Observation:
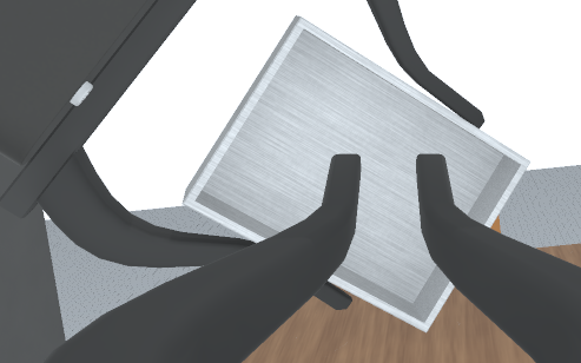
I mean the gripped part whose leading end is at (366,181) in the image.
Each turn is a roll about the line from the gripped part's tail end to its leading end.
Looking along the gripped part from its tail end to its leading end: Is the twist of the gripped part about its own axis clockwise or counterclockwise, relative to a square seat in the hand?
Clockwise
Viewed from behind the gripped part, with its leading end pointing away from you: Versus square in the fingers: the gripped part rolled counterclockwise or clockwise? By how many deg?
Clockwise, 5°
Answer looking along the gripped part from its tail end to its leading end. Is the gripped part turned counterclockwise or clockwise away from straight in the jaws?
Clockwise
